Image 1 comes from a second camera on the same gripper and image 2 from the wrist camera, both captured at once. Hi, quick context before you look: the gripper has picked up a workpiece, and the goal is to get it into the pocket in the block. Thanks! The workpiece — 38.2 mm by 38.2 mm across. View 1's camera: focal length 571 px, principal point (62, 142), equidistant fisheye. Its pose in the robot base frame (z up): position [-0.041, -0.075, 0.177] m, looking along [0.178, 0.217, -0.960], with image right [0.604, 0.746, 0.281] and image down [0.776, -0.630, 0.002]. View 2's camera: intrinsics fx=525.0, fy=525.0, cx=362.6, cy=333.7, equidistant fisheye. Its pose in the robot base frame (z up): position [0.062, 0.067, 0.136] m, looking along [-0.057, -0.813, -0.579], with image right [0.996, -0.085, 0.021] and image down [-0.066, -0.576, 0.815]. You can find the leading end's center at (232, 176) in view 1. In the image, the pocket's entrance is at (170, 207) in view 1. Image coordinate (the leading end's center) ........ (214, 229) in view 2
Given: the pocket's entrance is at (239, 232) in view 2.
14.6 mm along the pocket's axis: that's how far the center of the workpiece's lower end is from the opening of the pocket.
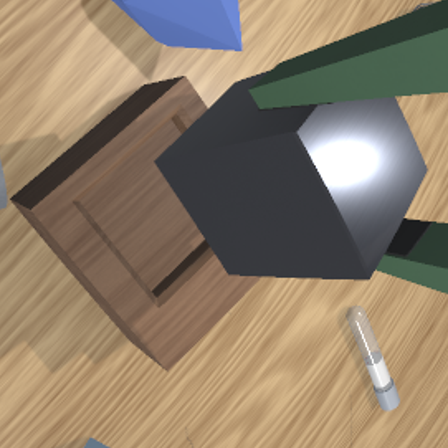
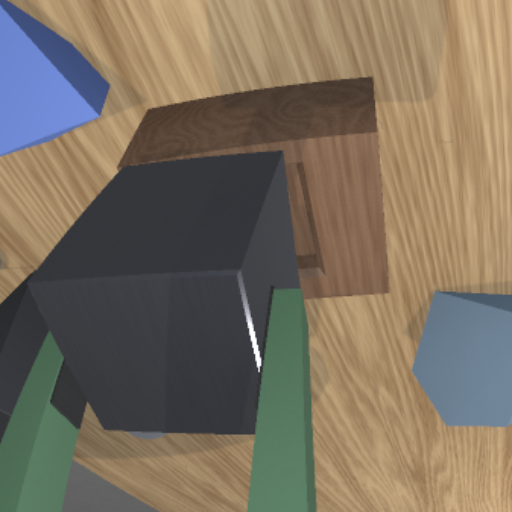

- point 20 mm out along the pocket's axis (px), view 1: (205, 215)
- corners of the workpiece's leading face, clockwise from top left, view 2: (127, 167), (281, 151), (298, 288), (163, 293)
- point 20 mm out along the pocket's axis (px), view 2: (229, 286)
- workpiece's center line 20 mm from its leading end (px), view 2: (193, 277)
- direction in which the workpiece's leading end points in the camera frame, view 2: [0.01, -0.66, 0.75]
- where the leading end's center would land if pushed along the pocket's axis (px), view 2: (224, 190)
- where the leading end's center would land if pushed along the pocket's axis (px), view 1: (205, 173)
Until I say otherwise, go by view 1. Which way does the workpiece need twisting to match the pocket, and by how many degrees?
Counterclockwise, 3°
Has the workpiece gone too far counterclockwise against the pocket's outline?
No
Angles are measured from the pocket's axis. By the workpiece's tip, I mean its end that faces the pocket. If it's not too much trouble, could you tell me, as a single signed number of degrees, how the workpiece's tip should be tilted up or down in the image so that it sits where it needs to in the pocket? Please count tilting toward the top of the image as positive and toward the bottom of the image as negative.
+10°
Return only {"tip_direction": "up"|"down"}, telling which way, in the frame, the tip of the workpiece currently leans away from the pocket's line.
{"tip_direction": "down"}
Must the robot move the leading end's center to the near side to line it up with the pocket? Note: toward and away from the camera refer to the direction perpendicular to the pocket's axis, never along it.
yes
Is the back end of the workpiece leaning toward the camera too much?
No
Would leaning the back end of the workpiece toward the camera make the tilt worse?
No
